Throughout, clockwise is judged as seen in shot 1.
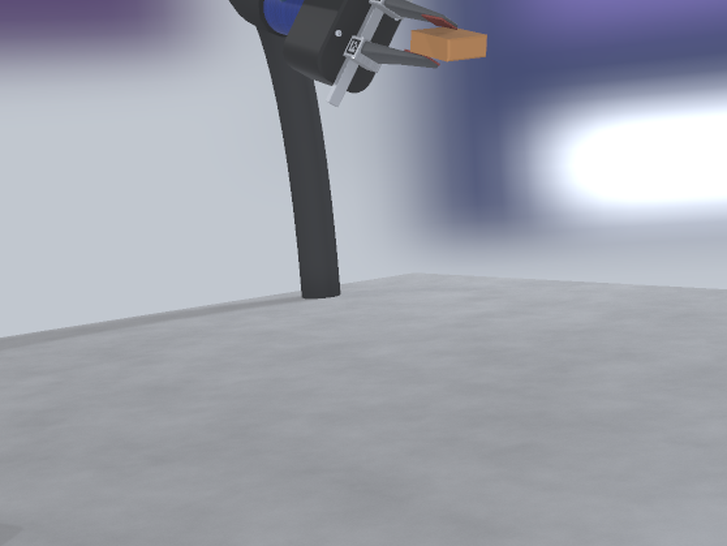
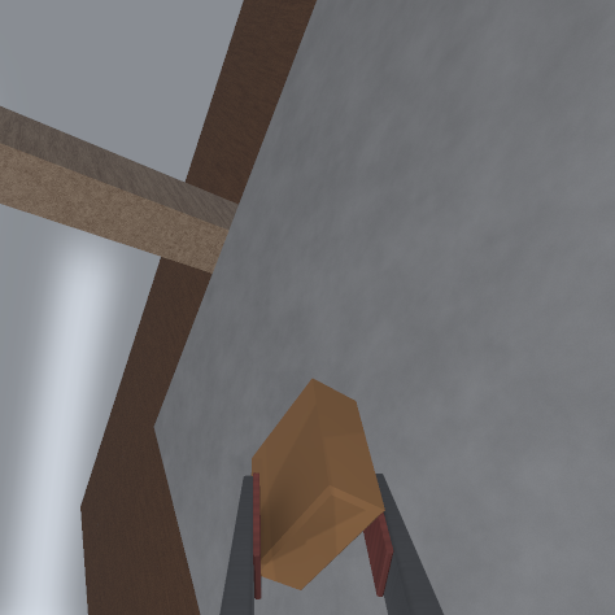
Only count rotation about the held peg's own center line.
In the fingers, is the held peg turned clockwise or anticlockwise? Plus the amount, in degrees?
Anticlockwise, 31°
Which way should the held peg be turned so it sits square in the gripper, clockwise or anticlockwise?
Clockwise
